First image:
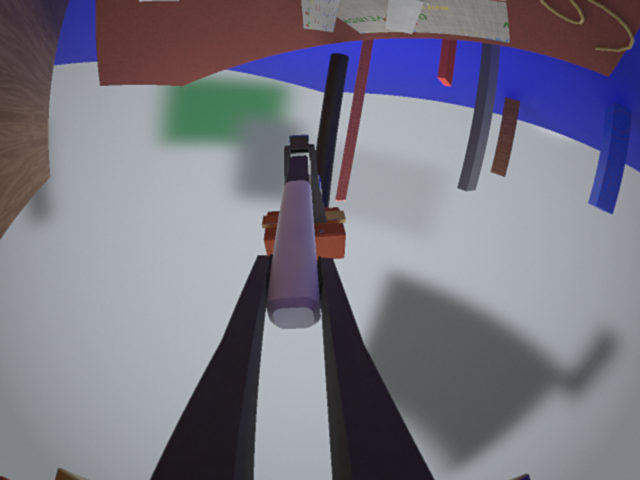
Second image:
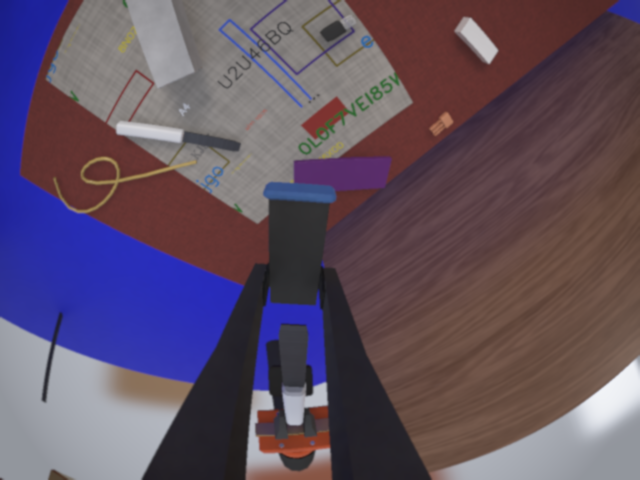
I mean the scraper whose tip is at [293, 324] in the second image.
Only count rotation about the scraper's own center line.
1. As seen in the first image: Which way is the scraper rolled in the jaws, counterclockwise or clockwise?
Counterclockwise
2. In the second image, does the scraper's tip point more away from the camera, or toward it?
Toward
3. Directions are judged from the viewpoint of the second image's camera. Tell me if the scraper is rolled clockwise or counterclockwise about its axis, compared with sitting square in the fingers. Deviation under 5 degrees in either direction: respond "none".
Clockwise
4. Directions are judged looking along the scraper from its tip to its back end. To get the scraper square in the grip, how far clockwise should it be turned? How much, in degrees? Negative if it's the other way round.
-7
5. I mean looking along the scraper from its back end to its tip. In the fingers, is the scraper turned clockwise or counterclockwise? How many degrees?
Counterclockwise, 7 degrees
